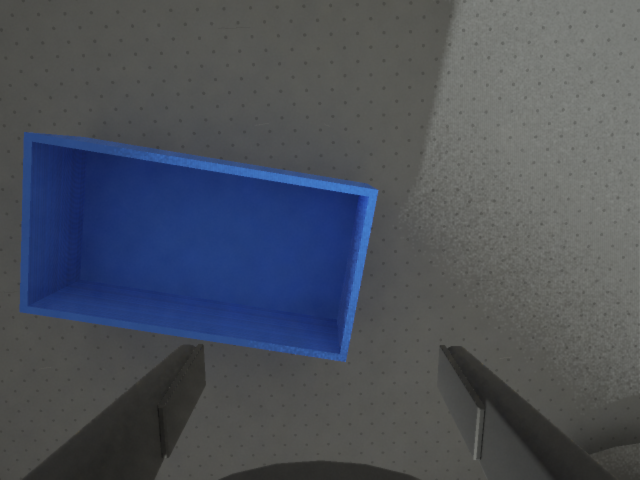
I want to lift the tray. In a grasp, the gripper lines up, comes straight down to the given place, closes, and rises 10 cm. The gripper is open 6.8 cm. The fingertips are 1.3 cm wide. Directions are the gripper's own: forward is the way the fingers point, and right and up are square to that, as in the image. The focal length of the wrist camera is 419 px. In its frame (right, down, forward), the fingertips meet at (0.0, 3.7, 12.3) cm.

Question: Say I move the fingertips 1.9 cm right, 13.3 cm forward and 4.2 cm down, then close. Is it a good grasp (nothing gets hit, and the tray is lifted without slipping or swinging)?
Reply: No

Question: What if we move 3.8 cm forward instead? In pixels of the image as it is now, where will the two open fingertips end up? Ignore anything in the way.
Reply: (232, 316) and (410, 317)

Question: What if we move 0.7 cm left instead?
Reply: (181, 364) and (414, 365)

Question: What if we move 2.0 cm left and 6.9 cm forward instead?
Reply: (203, 290) and (352, 290)
